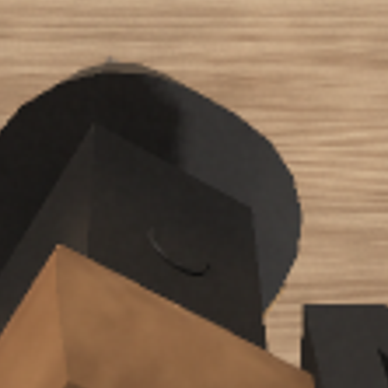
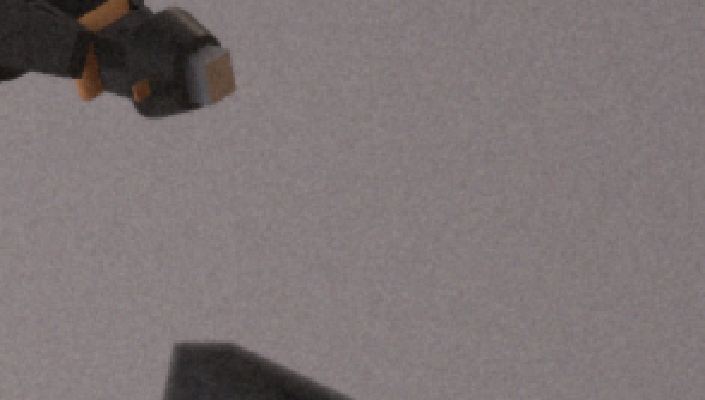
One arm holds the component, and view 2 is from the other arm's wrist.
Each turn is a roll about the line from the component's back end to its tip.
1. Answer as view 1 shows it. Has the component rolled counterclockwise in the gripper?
no
